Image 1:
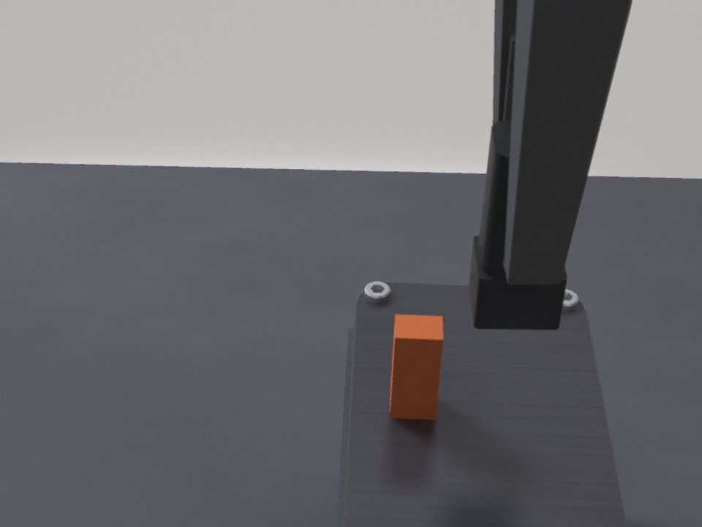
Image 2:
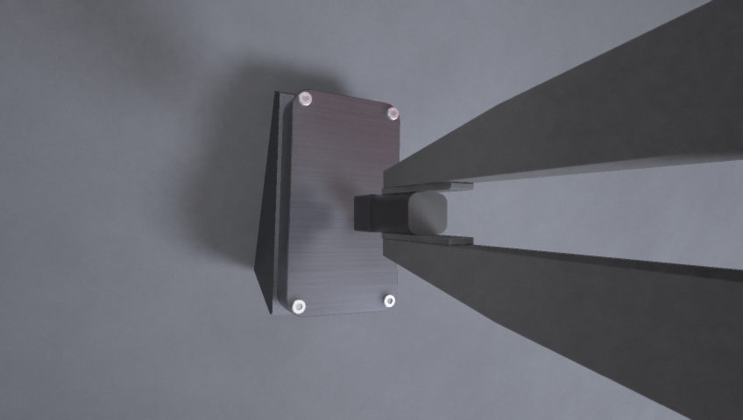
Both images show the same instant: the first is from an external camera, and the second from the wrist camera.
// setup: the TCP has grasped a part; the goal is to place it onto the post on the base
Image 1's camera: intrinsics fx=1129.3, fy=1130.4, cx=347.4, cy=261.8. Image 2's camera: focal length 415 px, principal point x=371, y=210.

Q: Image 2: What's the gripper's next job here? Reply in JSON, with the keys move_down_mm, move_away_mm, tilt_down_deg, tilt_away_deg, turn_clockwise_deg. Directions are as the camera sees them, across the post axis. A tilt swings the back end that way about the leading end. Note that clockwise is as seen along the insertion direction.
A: {"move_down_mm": 5.3, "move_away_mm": 18.4, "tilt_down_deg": -2, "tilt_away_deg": 0, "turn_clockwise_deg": 2}

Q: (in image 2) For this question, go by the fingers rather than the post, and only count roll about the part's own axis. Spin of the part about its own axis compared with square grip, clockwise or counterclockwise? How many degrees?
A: 0 degrees

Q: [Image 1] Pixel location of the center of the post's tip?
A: x=418, y=326

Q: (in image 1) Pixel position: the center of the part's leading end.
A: x=512, y=307

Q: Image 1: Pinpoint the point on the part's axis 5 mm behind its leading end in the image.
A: x=515, y=288

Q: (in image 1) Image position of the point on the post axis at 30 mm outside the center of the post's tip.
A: x=427, y=214

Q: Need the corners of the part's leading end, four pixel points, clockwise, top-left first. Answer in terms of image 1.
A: x=467, y=285, x=549, y=286, x=559, y=331, x=473, y=330

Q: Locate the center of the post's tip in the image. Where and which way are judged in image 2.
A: x=398, y=224

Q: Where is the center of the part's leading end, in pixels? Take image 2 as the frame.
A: x=372, y=213

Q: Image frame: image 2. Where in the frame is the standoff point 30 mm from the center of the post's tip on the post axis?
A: x=437, y=224

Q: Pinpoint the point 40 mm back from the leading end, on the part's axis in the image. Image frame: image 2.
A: x=427, y=213

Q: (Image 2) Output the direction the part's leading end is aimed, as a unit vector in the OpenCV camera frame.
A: [-0.45, 0.01, 0.89]

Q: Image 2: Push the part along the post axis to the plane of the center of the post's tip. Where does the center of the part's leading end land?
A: x=362, y=214

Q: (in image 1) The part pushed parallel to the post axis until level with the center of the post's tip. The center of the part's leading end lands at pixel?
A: x=507, y=343

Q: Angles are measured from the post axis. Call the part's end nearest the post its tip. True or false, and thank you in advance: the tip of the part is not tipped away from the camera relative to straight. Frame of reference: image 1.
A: True
